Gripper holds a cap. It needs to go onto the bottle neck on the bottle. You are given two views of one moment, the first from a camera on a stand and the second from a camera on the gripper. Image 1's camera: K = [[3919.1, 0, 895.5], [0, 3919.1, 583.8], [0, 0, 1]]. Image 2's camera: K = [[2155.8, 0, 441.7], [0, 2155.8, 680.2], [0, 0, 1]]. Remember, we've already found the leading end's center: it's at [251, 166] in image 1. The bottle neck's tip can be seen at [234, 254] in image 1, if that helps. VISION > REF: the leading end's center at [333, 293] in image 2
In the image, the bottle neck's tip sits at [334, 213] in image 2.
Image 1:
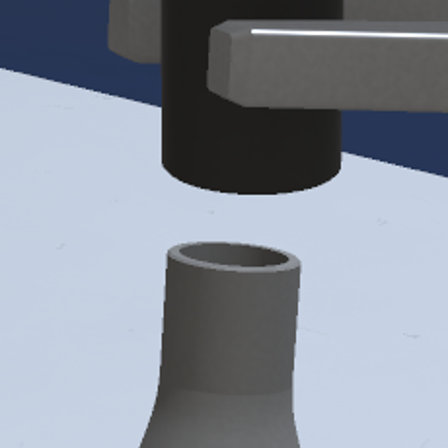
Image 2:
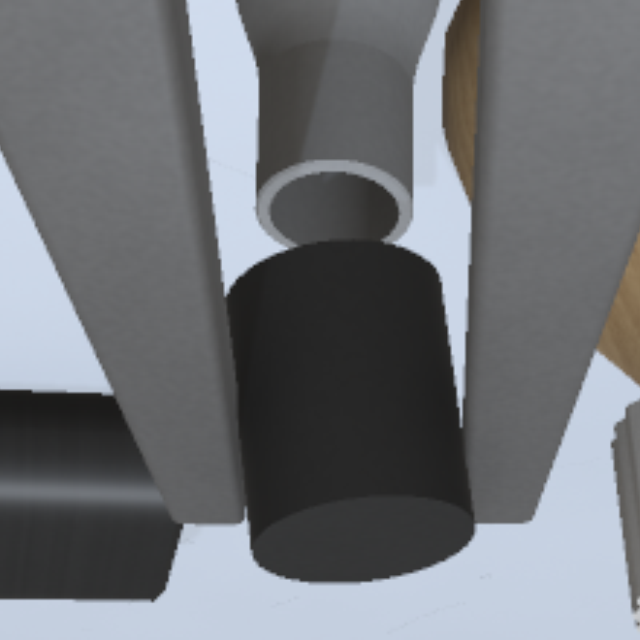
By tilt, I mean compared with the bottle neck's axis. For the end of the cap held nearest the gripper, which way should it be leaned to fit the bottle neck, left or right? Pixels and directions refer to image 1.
right
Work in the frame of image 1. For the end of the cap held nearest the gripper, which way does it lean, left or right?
left
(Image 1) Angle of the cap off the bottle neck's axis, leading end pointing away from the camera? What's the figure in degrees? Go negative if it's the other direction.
9
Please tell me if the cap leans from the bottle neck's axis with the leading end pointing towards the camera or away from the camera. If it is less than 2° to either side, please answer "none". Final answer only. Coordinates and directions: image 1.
Away
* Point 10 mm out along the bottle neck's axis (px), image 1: [241, 153]
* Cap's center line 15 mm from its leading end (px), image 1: [252, 16]
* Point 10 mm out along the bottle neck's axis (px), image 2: [333, 314]
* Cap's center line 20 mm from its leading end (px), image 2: [361, 525]
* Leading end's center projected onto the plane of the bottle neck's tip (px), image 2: [334, 203]
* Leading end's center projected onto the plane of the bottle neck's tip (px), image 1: [245, 254]
